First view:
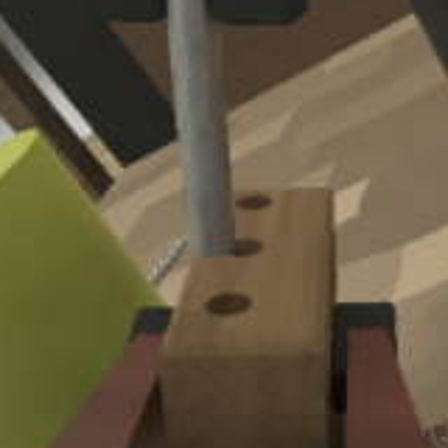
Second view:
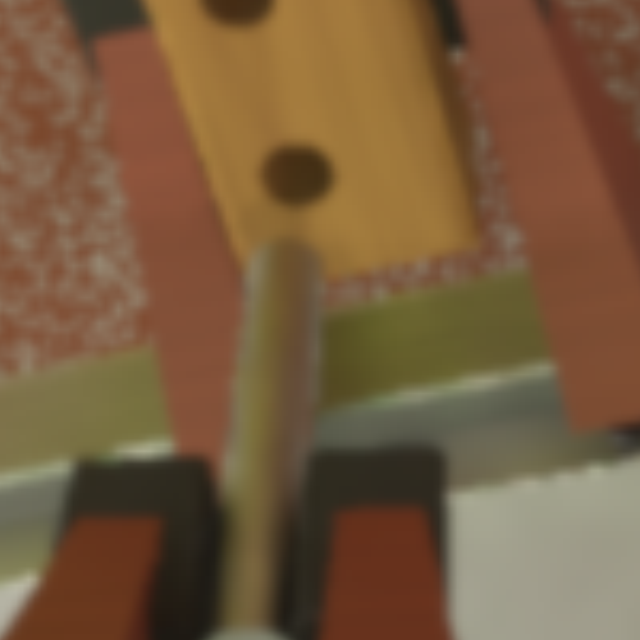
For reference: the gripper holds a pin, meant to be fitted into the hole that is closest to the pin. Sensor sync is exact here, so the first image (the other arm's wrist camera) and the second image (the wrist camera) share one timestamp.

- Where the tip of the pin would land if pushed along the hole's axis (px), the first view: (218, 314)
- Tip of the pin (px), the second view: (287, 269)
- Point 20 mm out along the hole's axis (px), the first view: (216, 153)
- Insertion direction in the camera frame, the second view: [-0.01, -0.50, 0.86]
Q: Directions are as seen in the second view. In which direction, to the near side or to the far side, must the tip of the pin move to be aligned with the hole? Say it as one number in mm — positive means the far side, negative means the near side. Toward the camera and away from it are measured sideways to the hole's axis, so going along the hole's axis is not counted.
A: -2.7
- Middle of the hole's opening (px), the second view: (297, 175)
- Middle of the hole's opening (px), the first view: (228, 303)
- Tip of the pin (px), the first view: (212, 246)
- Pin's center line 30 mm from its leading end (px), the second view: (260, 532)
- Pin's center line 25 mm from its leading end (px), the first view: (195, 40)
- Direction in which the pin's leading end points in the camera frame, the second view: [-0.02, -0.51, 0.86]
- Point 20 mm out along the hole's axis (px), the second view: (281, 322)
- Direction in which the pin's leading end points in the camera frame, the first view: [0.01, 0.93, 0.37]
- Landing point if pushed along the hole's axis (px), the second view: (294, 204)
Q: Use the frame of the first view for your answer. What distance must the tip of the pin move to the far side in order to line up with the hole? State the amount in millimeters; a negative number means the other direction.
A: 2.3
